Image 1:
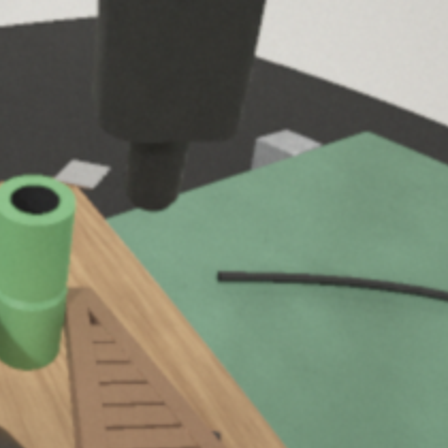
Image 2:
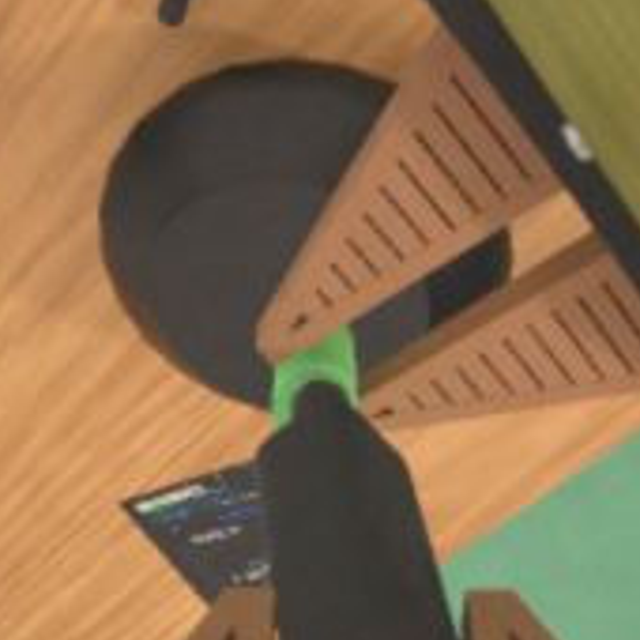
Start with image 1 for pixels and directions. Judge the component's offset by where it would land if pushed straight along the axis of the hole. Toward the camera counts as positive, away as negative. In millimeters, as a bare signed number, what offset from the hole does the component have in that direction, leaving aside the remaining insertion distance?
7
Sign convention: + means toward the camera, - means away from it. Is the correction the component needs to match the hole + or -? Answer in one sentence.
The correction is -.
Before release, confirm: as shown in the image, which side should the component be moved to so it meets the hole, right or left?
Left
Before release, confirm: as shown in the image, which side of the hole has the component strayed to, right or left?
Right
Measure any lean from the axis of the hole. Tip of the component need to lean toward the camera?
Yes
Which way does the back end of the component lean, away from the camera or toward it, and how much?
Toward the camera, 6 degrees.
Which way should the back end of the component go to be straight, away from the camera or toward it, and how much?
Away from the camera, 6 degrees.
